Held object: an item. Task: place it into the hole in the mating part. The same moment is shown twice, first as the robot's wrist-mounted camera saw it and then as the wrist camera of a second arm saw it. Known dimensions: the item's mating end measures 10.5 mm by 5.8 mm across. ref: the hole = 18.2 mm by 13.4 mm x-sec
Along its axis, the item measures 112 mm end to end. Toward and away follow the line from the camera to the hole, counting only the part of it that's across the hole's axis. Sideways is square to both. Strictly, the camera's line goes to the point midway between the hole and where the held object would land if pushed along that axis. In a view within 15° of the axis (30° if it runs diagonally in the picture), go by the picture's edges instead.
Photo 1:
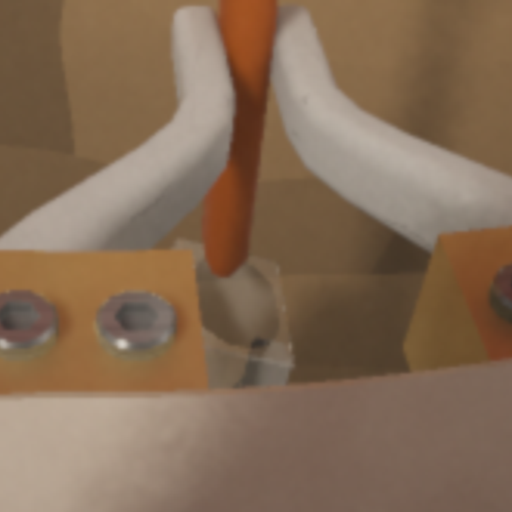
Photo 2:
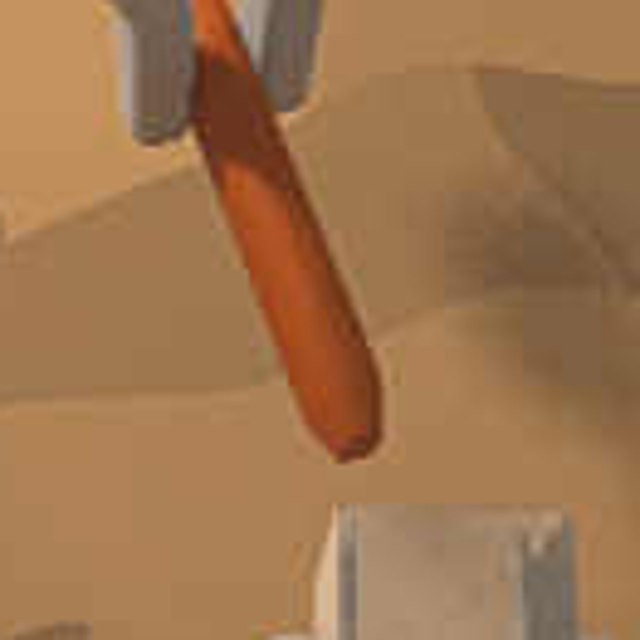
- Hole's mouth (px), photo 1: [235, 299]
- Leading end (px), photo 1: [222, 261]
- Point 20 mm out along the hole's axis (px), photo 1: [297, 206]
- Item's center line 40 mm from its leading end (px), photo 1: [246, 17]
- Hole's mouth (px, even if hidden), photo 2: [433, 546]
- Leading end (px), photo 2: [360, 447]
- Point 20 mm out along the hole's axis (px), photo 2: [424, 309]
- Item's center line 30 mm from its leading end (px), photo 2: [235, 130]
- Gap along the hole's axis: 7.7 mm
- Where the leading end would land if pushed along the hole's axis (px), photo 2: [362, 542]
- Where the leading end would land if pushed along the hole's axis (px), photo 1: [200, 295]
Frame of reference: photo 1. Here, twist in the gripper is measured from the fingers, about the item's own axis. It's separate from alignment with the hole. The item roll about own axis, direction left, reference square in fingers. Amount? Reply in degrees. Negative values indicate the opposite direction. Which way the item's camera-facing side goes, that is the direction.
0
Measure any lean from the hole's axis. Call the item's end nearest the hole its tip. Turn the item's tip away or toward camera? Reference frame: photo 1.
toward
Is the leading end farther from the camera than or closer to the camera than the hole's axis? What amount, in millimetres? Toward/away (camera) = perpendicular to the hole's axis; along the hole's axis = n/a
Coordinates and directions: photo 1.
Closer, 3.2 mm
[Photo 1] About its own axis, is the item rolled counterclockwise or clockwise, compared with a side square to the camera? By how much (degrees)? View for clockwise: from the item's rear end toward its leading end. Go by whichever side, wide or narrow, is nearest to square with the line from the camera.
Counterclockwise, 11 deg
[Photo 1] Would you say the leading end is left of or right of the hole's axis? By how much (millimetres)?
Left, 4.6 mm
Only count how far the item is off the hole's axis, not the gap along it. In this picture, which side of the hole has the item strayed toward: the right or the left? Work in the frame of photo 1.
It has strayed toward the left.
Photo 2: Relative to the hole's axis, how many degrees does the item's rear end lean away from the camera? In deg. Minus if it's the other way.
-3
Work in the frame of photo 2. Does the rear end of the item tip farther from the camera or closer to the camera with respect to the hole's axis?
Closer
